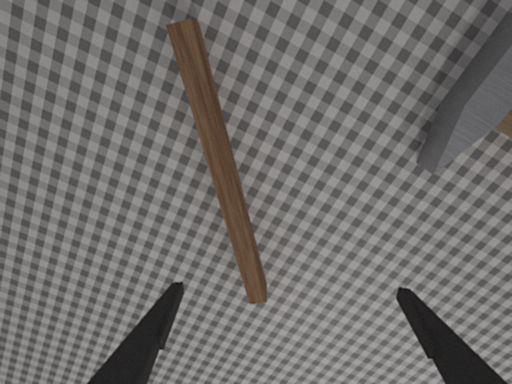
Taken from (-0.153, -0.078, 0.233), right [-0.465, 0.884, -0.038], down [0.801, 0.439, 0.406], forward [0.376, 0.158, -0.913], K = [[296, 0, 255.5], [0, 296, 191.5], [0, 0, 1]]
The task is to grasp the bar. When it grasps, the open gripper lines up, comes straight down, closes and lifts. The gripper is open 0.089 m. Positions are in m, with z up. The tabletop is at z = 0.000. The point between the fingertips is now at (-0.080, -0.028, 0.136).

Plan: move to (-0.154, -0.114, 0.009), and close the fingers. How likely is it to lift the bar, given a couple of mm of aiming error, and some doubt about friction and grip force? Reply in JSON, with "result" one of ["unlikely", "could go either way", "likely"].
{"result": "likely"}

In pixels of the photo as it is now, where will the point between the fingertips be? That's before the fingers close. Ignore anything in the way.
(221, 31)
